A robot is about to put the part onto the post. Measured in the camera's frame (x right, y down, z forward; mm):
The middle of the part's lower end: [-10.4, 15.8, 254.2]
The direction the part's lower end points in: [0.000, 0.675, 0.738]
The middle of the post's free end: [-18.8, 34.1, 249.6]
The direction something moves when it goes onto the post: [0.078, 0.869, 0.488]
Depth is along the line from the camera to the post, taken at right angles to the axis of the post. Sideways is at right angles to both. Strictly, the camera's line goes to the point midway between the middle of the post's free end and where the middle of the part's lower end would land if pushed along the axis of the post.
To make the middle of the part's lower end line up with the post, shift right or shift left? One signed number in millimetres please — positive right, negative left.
-11.0
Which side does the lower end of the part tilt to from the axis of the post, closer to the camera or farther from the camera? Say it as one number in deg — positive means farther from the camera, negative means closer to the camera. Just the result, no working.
+19
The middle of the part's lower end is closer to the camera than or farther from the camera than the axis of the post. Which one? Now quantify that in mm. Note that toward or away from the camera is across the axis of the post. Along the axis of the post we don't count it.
11.7 mm farther
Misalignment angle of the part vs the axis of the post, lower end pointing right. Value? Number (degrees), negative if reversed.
-2
